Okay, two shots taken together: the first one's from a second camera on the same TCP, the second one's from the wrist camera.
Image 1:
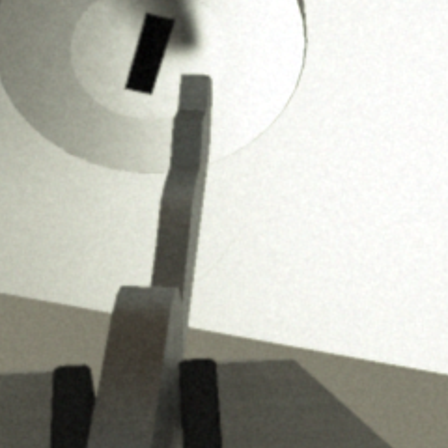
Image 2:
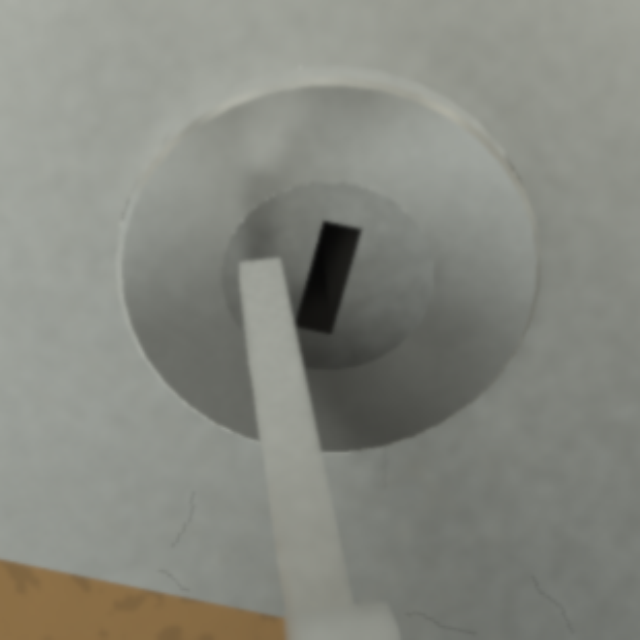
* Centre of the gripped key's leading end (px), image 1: (198, 90)
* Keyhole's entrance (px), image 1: (149, 55)
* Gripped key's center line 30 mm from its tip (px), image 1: (163, 340)
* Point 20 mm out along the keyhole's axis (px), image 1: (144, 214)
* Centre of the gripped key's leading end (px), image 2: (259, 288)
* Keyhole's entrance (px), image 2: (327, 278)
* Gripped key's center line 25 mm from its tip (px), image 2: (314, 602)
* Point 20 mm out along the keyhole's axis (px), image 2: (348, 479)
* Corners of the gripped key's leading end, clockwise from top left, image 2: (239, 274), (277, 270), (280, 302), (242, 306)
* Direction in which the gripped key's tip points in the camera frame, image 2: [-0.06, -0.35, 0.93]
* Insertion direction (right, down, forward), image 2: [0.04, -0.31, 0.95]
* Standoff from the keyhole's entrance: 3.2 mm
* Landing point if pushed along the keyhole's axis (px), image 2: (259, 263)
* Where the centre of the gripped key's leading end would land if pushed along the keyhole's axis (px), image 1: (198, 67)

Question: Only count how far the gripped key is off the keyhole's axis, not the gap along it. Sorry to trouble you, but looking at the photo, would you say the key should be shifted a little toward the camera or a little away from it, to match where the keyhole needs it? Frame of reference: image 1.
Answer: toward

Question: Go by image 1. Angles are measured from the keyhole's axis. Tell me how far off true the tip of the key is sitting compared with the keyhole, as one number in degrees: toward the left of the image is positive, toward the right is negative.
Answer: -5°

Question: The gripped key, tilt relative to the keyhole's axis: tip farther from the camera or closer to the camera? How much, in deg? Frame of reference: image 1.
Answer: Farther, 3°

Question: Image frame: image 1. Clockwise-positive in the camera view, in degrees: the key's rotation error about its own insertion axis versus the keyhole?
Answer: -18°

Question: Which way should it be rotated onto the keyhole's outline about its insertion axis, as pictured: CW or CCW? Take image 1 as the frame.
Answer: CW

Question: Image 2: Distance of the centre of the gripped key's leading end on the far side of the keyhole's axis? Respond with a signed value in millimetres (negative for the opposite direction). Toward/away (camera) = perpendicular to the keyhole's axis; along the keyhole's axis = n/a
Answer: -1.3

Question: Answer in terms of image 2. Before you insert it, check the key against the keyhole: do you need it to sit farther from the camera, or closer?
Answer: Farther

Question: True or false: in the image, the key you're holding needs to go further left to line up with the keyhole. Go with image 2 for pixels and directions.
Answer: False

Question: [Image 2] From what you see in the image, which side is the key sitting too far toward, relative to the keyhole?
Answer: The left
